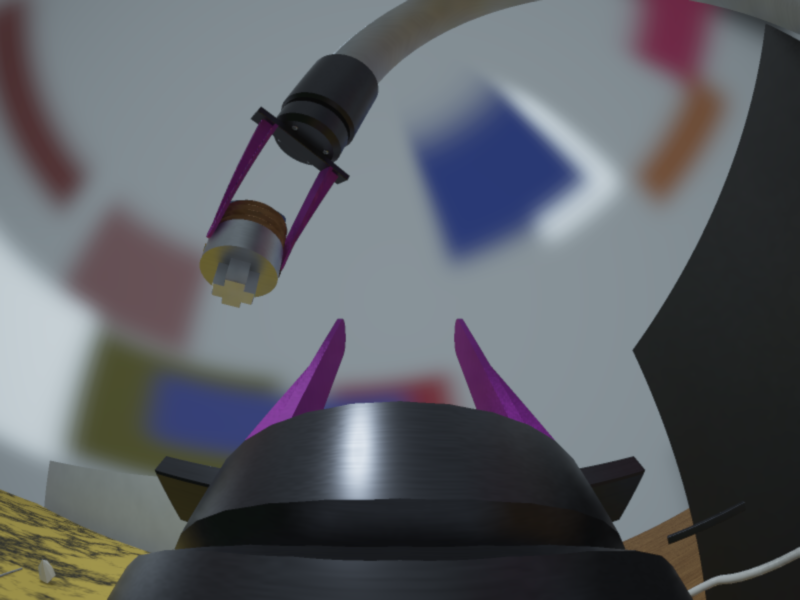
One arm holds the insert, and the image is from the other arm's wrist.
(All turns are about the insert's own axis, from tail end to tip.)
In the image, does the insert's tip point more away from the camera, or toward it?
toward

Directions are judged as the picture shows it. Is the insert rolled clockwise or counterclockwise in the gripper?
counterclockwise

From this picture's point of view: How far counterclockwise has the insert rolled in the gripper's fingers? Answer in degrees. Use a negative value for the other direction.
20

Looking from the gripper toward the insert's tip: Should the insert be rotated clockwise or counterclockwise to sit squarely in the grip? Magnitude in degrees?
20° counterclockwise

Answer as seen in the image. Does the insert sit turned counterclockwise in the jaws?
yes
